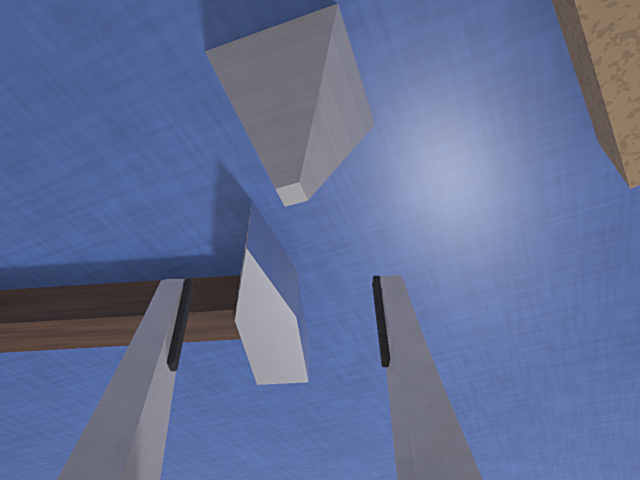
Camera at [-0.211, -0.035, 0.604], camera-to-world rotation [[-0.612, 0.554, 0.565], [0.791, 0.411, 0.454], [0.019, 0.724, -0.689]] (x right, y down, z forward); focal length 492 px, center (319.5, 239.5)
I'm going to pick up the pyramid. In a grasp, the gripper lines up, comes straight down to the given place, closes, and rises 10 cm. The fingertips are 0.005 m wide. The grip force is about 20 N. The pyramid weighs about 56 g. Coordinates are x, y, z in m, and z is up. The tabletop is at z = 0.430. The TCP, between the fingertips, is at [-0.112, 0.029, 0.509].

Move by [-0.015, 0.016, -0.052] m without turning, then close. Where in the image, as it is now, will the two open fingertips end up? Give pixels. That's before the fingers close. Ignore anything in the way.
[272, 169] and [417, 167]

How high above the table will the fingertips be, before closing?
0.026 m

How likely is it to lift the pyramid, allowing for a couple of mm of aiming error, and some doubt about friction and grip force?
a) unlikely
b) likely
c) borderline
a

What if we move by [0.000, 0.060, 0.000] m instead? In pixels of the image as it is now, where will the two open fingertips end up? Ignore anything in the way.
[344, 344] and [496, 341]

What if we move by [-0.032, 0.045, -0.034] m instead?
[364, 209] and [516, 207]

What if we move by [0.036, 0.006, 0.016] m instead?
[149, 382] and [316, 379]

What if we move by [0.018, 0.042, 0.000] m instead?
[273, 350] and [423, 347]

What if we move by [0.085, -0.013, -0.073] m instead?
[112, 243] and [223, 241]

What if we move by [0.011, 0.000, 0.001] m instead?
[176, 302] and [350, 299]

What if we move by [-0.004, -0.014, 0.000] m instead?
[155, 257] and [345, 254]

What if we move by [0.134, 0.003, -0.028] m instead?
[82, 376] and [191, 374]
